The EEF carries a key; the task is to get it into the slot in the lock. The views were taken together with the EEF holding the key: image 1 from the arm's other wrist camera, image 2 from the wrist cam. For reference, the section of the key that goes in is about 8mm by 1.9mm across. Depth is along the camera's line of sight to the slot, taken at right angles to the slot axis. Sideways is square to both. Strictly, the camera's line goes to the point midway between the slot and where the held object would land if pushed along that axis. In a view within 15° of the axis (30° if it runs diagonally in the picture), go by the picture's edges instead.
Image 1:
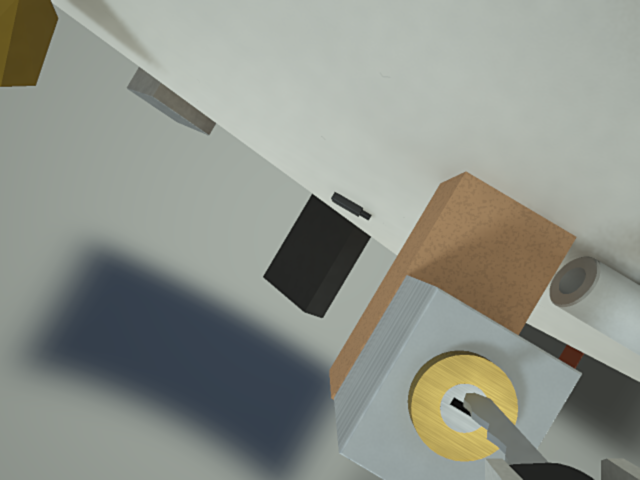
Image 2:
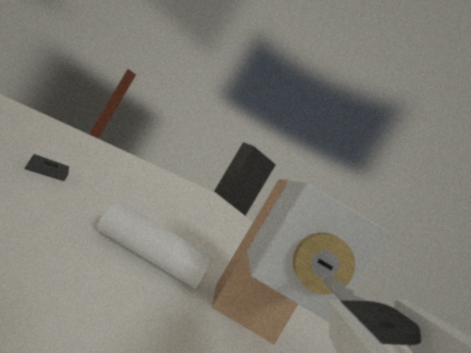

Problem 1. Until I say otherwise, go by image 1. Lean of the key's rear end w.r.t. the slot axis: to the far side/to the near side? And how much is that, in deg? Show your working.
If it were straight, the key would be seen about 31° from end-on
It's seen about 39° from end-on
Its rear end leans 39 - 31 = 8° to the far side, so its leading end points to the near side
Answer: far side, 8°

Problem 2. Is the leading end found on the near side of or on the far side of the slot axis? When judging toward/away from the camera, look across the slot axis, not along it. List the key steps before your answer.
Image 1: leading end at x=470, y=396, slot at x=464, y=408
Image 2: leading end at x=328, y=278, slot at x=325, y=264
Let g be the gap along the axis, d the offset away from image 1's camera, and s the offset to the right in image 1
s ≈ 3.5 mm
In image 1 it looks -1.3 mm out along the axis: 0.52 g + 0.85 d - 0.02 s = -1.3
In image 2 it looks 5.2 mm out along the axis: 0.52 g - 0.85 d - 0.05 s = 5.2
Solving: g = 4.0 mm, d = -3.9 mm
Answer: near side

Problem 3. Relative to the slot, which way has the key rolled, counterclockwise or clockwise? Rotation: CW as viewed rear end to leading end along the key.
counterclockwise
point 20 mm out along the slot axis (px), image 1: x=498, y=448
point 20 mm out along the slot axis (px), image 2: x=346, y=285
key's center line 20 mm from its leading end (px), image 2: x=348, y=296
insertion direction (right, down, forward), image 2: [0.00, 0.00, 1.00]
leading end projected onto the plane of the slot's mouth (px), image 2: x=325, y=274
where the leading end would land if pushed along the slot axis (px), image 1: x=464, y=390
